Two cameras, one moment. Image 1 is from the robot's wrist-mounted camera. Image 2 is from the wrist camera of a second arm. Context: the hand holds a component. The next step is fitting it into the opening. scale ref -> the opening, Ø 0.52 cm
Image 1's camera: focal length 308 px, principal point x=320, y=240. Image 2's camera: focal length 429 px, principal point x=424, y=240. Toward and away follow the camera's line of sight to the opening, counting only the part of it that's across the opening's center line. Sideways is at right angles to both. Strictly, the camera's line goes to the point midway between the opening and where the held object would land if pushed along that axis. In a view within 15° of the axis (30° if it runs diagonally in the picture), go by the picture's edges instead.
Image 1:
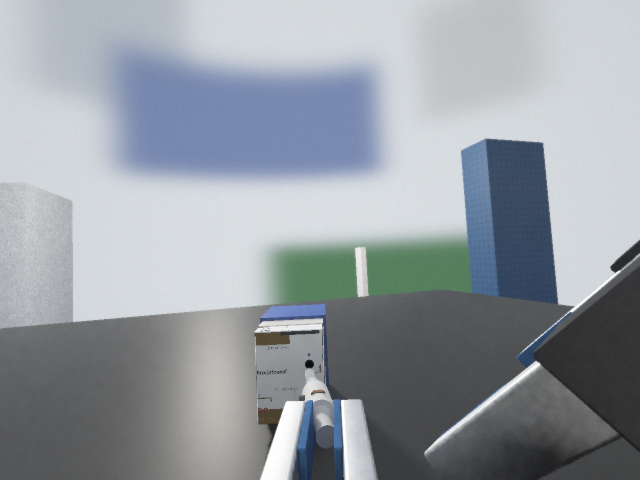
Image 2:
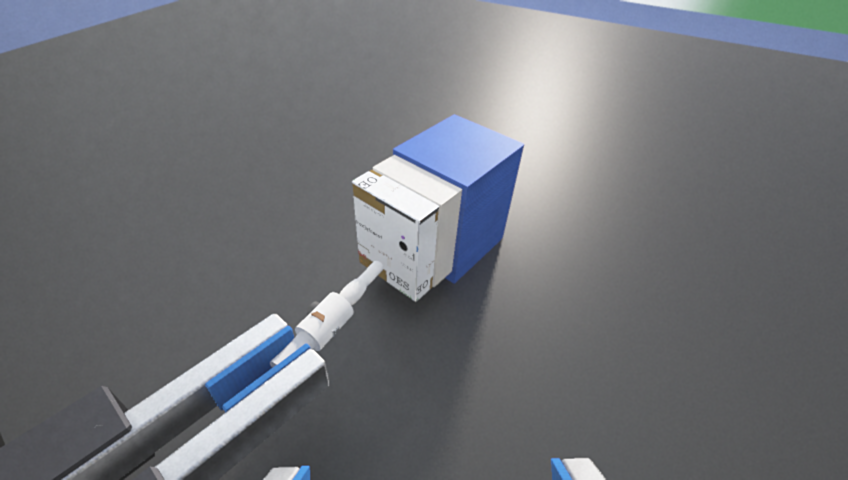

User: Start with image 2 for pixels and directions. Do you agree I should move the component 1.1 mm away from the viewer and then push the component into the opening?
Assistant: No. Swing the component's tail end 7° toward the top of the picture and 4° away from the viewer, pivoting on its tip. Then make that move, and push it straight in.
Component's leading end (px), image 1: x=309, y=373
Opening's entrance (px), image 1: x=309, y=364
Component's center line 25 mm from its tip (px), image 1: x=315, y=394
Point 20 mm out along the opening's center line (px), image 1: x=307, y=377
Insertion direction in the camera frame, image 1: [0.00, 0.06, 1.00]
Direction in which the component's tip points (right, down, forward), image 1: [-0.14, 0.05, 0.99]
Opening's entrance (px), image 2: x=403, y=246
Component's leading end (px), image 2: x=379, y=265
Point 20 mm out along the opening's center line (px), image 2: x=371, y=270
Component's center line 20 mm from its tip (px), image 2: x=349, y=296
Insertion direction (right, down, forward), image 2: [0.64, -0.51, 0.58]
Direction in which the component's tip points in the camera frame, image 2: [0.53, -0.58, 0.62]
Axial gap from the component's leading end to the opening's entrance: 16.1 mm
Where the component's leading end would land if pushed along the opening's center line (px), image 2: x=404, y=245
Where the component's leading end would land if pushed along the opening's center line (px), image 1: x=310, y=362
